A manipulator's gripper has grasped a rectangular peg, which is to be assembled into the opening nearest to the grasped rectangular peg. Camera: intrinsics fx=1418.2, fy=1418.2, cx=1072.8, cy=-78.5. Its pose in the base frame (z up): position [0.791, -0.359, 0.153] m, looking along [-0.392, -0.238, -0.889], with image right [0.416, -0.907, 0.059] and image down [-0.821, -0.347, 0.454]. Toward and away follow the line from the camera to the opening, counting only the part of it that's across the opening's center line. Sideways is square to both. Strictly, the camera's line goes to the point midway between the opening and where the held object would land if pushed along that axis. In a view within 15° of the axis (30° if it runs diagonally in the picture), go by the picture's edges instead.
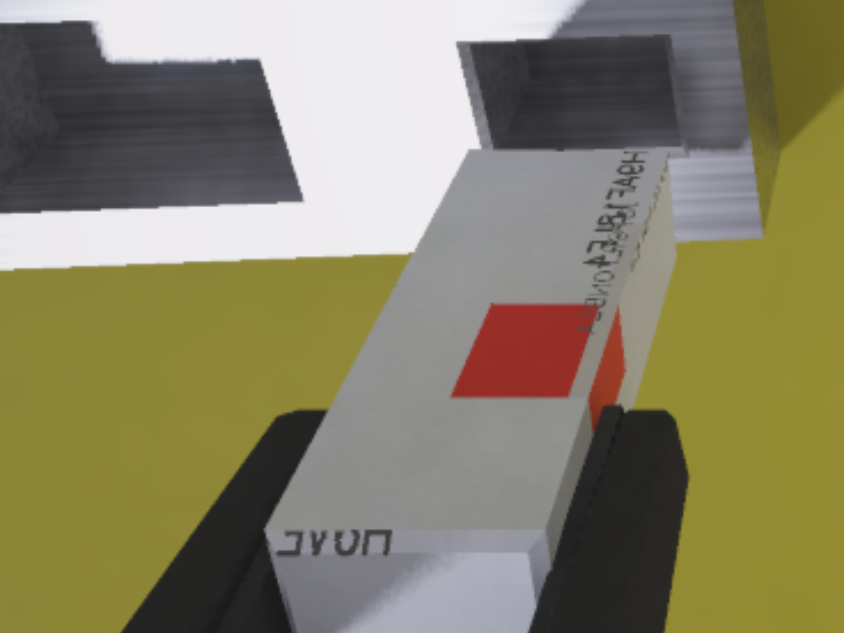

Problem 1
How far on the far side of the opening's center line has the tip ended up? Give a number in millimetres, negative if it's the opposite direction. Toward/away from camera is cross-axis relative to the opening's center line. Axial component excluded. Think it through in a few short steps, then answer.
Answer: Tip at [577, 197], opening at [575, 101]
Gap along the axis ≈ 8.9 mm
Pushed straight in, it lands at [597, 148]
Its miss has a component of 37.6 px away from the camera
Scale that way ≈ 7.22 px/mm
Offset = 37.6 / 7.22 = 5.2 mm
Answer: 5.2
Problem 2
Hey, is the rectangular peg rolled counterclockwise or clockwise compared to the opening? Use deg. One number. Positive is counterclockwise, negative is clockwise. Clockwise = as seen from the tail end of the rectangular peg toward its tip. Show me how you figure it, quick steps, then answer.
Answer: Across its tip, its midline runs from [490, 196] to [663, 199]
Matched to the opening, that would run from [491, 201] to [663, 194]
So it's rolled about 4° clockwise
Answer: -4
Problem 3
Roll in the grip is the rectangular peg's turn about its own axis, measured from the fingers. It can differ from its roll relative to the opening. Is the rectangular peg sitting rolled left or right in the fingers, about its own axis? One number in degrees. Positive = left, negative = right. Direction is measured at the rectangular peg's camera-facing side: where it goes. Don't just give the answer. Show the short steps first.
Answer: Across its tip, its midline runs from [490, 196] to [663, 199]
Square in the fingers, that would run from [491, 201] to [663, 194]
So it's rolled about 4° right
Answer: -4
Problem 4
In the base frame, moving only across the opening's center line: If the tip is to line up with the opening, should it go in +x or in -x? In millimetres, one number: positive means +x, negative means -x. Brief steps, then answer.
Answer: Move right ≈ -4.2 mm, along [-0.04, -1.00, 0.00]
Move away from the camera ≈ -5.2 mm, along [-1.00, 0.04, 0.00]
x: -4.2 × -0.04 + -5.2 × -1.0 = 5.4 mm
Answer: 5.4
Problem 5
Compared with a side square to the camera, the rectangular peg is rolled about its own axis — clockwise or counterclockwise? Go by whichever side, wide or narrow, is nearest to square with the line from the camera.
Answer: counterclockwise
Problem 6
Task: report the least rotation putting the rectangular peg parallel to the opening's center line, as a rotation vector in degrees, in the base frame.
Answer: [0, 0, 0]
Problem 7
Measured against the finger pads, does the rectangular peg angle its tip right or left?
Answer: left
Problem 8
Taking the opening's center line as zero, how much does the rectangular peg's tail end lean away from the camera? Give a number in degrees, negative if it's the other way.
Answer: 0
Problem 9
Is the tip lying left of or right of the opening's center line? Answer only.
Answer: right
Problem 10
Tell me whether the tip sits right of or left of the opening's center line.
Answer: right
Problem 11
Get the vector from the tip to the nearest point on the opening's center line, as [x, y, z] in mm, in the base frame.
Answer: [5.4, 4.0, 0.0]
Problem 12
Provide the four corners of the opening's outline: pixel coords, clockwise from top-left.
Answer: [466, 49], [662, 42], [679, 151], [491, 158]
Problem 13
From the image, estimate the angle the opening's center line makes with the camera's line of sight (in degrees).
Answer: 37°
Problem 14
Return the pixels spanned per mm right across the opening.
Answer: 9.3
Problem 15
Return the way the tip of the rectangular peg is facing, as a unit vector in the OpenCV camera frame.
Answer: [-0.06, -0.45, 0.89]
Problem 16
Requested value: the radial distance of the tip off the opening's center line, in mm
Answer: 6.7 mm
